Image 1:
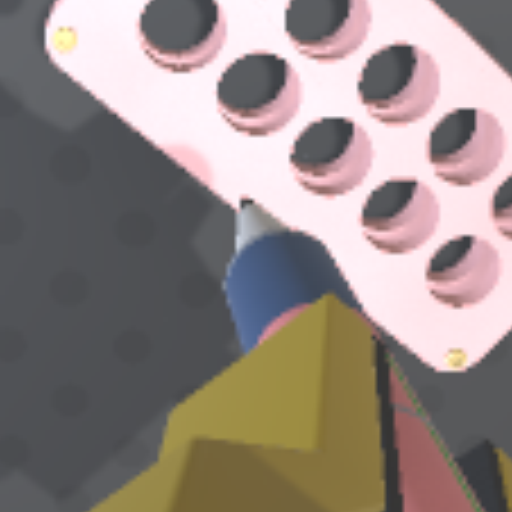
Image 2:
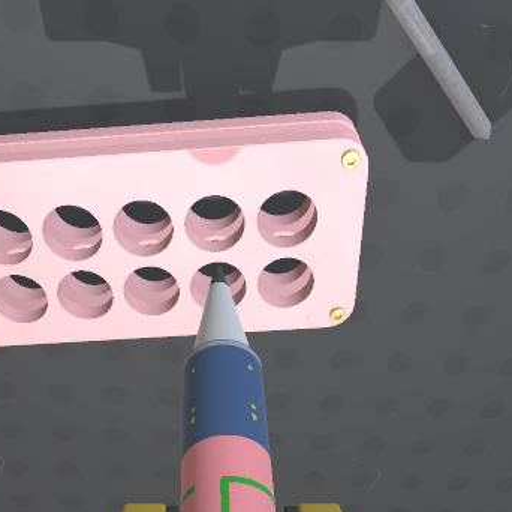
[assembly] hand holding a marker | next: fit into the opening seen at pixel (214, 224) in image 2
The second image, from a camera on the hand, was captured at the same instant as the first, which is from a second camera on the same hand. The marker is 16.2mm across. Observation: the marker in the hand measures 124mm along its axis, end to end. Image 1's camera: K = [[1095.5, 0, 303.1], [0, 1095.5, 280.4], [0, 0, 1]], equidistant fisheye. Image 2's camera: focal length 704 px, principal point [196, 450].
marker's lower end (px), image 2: [218, 268]

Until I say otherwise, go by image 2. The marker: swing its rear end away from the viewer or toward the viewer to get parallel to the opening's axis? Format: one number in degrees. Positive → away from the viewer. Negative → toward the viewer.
-3

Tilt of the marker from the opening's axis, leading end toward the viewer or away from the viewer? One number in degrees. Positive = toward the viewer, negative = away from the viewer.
3
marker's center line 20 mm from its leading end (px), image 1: [262, 239]
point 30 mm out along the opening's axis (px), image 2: [216, 277]
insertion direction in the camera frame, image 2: [0.00, -0.70, 0.71]

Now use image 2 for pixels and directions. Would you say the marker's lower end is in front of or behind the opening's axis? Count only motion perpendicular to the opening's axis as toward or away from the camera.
in front

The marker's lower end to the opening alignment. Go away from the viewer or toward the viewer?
away
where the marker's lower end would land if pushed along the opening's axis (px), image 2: [214, 189]
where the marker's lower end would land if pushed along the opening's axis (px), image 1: [223, 130]
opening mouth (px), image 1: [259, 94]
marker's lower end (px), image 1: [244, 200]
